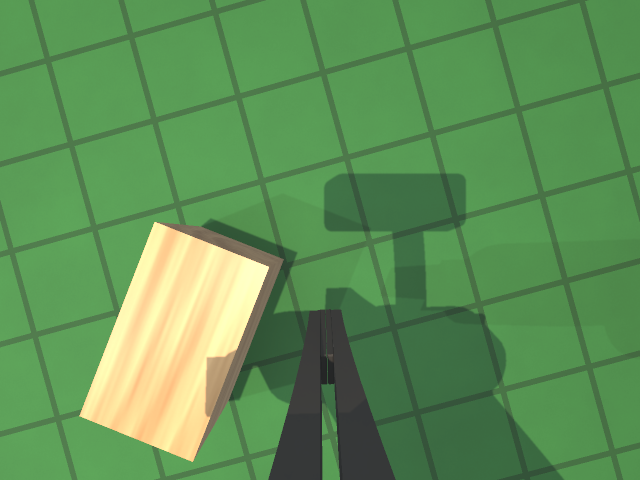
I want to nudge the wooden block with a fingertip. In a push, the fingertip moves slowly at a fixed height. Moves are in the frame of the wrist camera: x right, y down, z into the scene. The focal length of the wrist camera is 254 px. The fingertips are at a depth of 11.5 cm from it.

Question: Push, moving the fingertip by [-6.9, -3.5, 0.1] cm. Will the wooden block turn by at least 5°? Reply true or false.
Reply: true

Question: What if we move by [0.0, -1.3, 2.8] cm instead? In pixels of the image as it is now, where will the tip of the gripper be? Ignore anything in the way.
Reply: [324, 282]
